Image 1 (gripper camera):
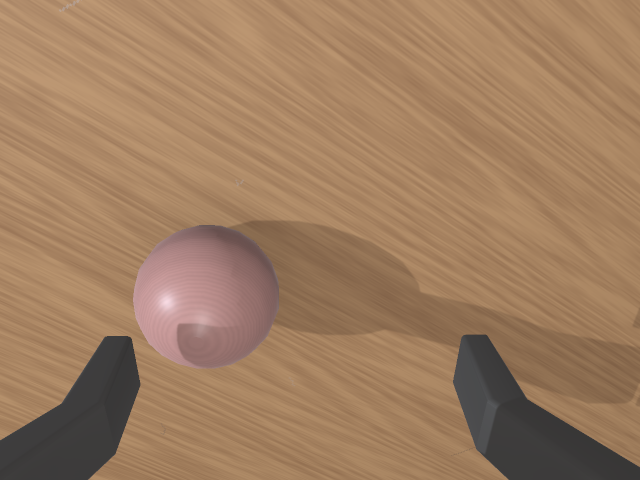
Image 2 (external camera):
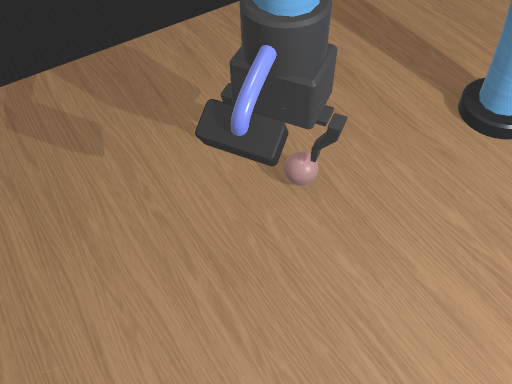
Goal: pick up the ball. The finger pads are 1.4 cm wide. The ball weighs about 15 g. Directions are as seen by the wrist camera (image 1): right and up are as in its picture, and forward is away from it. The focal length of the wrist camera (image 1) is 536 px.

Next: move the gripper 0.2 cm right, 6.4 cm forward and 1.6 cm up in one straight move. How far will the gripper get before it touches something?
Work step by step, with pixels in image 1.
Path of the gripper's tip: [298, 361] to [311, 270]
Height above the table: 4.4 cm to -1.9 cm
After 1.2 cm, a finger hits the ball at [154, 337].
Answer: About 1.2 cm
